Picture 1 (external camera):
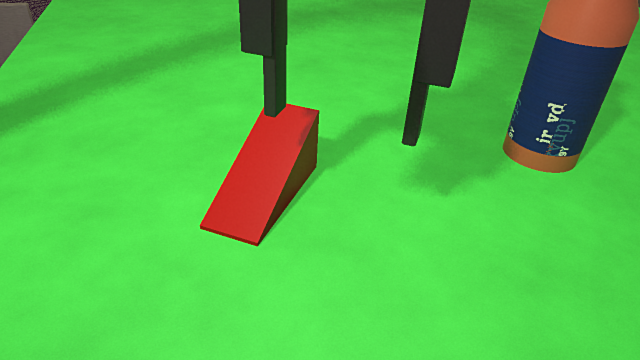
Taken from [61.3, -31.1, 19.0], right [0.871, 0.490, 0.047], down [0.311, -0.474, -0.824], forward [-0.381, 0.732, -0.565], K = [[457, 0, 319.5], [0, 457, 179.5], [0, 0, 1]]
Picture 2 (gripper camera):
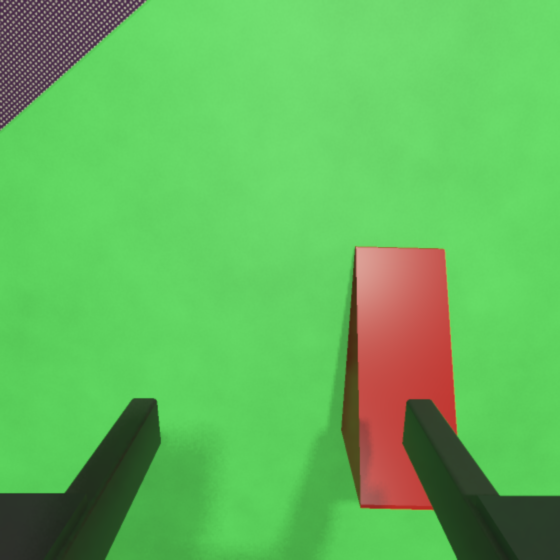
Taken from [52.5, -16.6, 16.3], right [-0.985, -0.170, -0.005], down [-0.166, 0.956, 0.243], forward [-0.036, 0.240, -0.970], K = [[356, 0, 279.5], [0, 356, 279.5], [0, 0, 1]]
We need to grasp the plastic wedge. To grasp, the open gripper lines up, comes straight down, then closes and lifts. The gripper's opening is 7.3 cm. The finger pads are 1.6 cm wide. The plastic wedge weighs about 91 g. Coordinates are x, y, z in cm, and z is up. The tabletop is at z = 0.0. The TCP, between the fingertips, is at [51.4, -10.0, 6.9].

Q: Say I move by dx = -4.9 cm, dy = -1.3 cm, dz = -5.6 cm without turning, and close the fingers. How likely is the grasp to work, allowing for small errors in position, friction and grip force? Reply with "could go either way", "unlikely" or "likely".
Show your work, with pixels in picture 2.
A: Open fingertips: [311, 333] and [474, 334]
Their height above the table: 1.3 cm
Way in: clear.
The fingers overlap it by 1.1 cm from their tips.
Width at the pads: 3.9 cm
Once gripped, the pads press on it head-on.
Weight: about 91 g
Center of mass: [395, 389], 2.5 cm horizontally from the middle of where it's gripped
The pads can hold that.
Answer: likely

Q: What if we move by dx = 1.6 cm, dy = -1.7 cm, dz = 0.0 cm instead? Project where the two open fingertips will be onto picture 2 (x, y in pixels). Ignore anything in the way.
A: [111, 362] and [364, 363]

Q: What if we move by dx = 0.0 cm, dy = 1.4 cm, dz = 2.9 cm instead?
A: [113, 549] and [429, 551]

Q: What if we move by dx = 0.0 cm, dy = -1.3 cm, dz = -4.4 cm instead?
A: [198, 325] and [375, 325]

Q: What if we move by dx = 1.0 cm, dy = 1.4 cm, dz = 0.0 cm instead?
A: [125, 454] and [361, 455]
